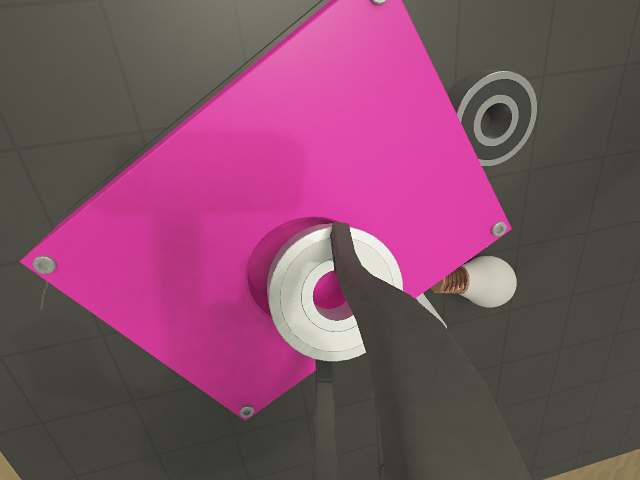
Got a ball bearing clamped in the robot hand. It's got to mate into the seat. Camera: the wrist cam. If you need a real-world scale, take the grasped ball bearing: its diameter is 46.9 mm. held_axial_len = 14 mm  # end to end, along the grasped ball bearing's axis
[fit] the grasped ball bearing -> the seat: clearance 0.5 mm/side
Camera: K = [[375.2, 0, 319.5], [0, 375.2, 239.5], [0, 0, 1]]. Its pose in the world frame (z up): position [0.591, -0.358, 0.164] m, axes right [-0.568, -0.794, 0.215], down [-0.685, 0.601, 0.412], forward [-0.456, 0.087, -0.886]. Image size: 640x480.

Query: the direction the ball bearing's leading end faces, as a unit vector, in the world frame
[-0.27, 0.17, -0.95]
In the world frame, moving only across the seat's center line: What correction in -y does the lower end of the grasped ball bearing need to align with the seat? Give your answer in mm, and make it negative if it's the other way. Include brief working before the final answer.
Move right ≈ -5.7 mm, along [-0.28, -0.96, 0.00]
Move away from the camera ≈ -2.0 mm, along [-0.96, 0.28, 0.00]
y: -5.7 × -0.96 + -2.0 × 0.28 = 4.9 mm
=> -4.9
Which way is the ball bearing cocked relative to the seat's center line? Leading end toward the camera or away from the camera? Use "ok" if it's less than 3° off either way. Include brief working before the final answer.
If it were straight, the ball bearing would be seen about 35° from end-on
It's seen about 18° from end-on
Its rear end leans 35 - 18 = 17° toward the camera, so its leading end points away from the camera
=> away
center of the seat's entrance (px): [309, 275]
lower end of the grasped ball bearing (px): [329, 285]
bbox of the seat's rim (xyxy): [247, 219, 366, 324]
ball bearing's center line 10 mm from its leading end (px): [335, 292]
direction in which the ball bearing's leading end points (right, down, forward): [-0.19, -0.11, 0.98]
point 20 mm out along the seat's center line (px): [320, 304]
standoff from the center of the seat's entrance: 9.3 mm
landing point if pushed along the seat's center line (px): [324, 273]
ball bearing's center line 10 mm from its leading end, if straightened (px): [336, 300]
